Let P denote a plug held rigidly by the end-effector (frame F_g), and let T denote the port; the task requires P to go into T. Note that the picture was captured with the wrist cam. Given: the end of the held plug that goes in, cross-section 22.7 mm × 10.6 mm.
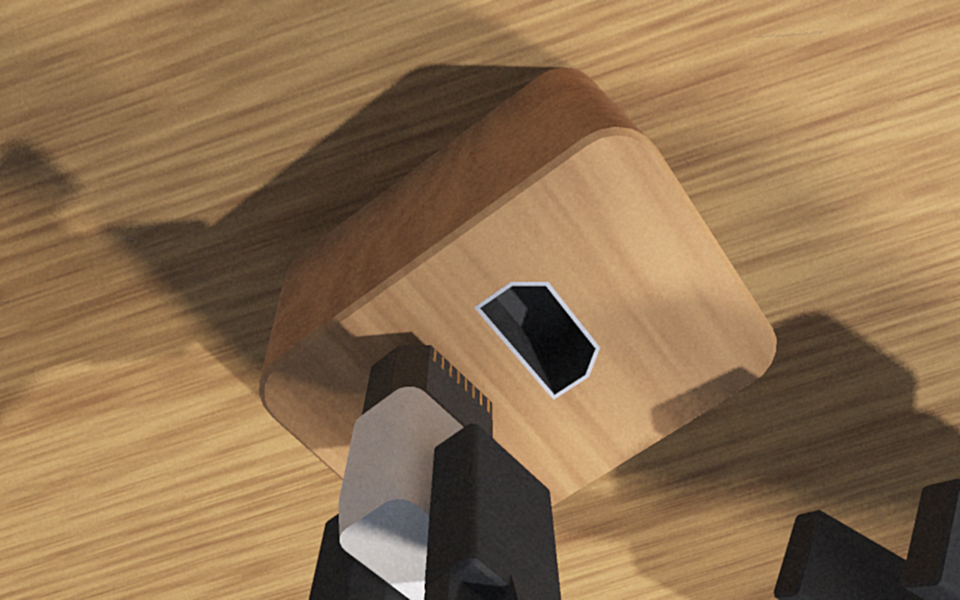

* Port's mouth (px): [544, 335]
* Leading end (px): [439, 389]
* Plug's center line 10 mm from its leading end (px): [436, 426]
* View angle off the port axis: 32°
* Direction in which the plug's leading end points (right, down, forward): [0.00, -0.50, 0.86]
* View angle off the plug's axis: 36°
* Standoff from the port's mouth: 4.3 mm
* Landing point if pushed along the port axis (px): [437, 376]

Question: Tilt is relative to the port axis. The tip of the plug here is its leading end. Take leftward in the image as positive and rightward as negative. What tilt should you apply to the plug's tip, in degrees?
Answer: 6°

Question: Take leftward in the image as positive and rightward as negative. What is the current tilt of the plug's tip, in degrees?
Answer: -6°

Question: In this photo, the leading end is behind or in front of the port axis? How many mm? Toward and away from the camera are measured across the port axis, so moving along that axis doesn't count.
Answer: 3.7 mm behind

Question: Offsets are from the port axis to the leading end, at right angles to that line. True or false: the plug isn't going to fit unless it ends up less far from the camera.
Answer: True

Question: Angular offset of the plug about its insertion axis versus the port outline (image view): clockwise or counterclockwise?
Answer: counterclockwise
